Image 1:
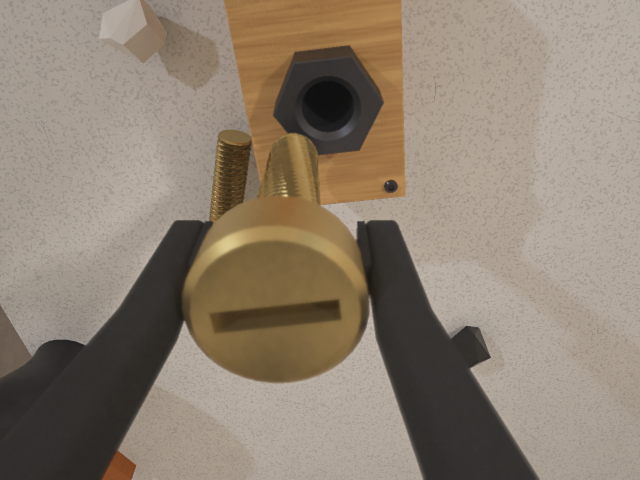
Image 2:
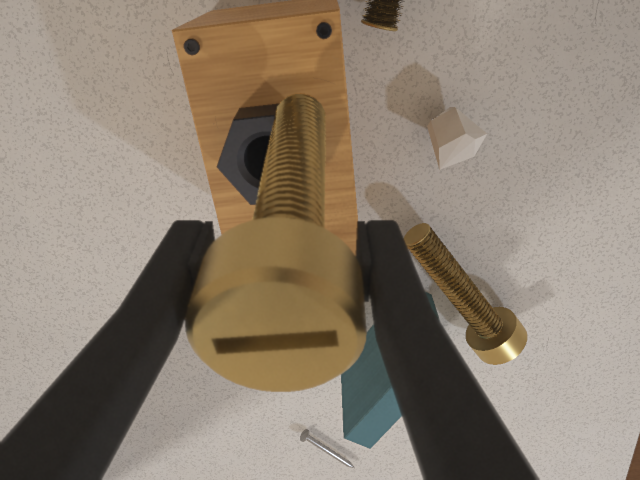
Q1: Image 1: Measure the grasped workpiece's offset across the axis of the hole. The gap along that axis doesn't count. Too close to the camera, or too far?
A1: Too far.
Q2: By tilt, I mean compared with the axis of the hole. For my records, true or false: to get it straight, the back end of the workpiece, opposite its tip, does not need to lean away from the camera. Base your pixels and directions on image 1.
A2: False
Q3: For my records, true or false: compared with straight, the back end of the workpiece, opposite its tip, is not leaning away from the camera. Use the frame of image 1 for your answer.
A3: True
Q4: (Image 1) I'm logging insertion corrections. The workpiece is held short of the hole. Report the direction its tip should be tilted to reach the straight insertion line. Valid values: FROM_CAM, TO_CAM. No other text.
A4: TO_CAM
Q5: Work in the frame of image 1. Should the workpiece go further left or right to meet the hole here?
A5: right
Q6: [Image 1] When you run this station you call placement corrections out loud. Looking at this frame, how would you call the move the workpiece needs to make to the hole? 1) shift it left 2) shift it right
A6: 2
